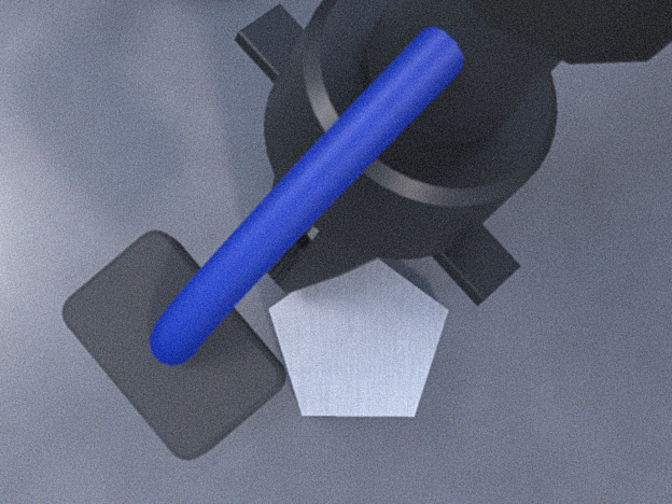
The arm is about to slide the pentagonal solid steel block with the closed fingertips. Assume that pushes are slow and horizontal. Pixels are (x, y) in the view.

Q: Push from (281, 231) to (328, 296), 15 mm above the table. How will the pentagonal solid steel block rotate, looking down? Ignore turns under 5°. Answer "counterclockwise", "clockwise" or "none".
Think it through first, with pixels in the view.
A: In the view, it goes mostly down.
The center of mass is at (357, 340).
The push's line passes through the center of mass.
Pushing down, through the center of mass, slides it with almost no turn.
Answer: none
